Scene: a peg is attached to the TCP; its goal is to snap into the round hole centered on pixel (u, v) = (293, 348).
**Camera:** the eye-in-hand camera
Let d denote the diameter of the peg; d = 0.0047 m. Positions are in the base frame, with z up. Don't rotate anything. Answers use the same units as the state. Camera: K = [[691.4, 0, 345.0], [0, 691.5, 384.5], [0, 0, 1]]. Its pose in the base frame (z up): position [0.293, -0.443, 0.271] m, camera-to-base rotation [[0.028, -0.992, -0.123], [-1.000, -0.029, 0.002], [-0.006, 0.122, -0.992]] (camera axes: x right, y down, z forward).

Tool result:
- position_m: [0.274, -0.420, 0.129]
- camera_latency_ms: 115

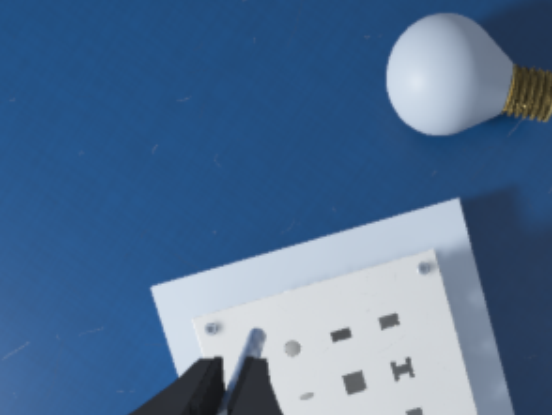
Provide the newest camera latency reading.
115 ms
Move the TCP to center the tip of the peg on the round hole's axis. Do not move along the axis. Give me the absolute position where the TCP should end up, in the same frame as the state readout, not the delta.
[0.267, -0.424, 0.129]
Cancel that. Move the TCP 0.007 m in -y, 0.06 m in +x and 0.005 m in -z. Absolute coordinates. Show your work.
Now at [0.274, -0.420, 0.129]
Move by [0.060, -0.007, -0.005]
x: 0.274 + 0.060 = 0.334
y: -0.420 - 0.007 = -0.427
z: 0.129 - 0.005 = 0.124
Final answer: [0.334, -0.427, 0.124]
